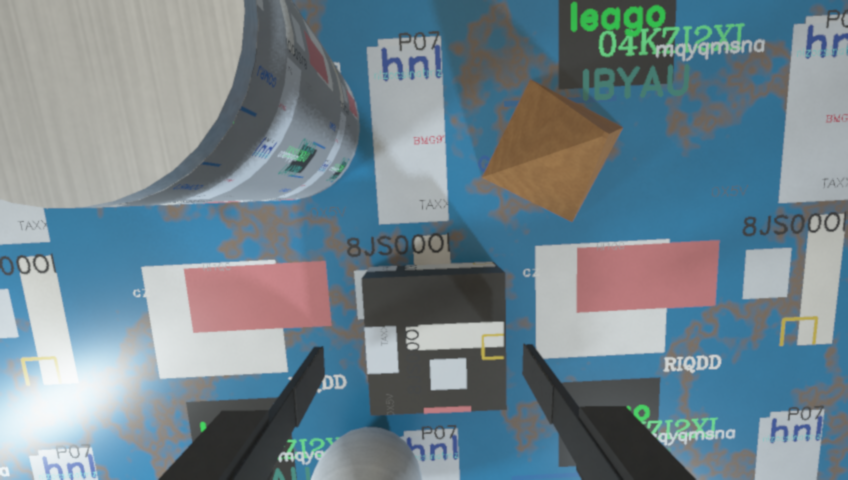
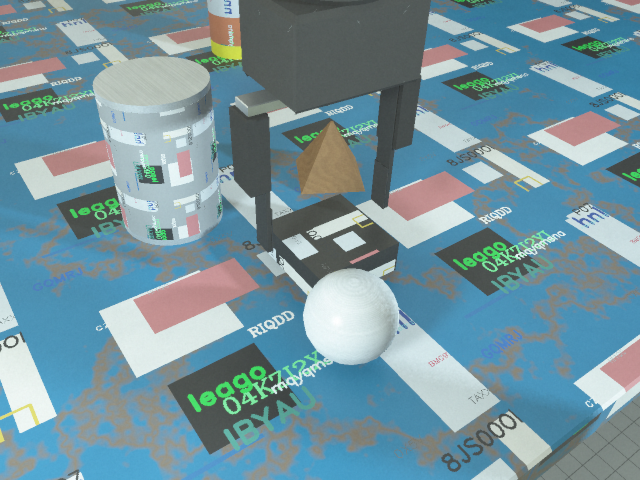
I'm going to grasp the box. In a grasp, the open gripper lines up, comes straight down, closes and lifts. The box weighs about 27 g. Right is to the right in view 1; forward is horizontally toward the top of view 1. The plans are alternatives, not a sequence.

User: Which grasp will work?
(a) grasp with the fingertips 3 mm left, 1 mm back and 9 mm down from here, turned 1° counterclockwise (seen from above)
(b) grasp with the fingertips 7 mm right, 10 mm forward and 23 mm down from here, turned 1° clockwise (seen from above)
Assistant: (b)

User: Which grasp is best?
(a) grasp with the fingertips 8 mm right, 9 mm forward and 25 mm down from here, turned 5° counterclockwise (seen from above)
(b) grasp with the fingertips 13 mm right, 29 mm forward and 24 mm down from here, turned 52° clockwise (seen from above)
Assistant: (a)

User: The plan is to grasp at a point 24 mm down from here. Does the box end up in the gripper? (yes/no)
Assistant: yes

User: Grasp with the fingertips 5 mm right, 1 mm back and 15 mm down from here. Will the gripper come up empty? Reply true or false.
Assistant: false

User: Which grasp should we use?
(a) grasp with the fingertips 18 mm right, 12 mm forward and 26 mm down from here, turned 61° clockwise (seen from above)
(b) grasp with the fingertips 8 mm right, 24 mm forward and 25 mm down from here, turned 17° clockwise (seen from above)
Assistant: (b)

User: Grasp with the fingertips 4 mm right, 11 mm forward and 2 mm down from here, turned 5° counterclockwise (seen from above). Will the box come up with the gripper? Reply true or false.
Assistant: false

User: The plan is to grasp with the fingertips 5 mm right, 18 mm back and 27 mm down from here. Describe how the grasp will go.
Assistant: It's held firmly, and lifts cleanly.
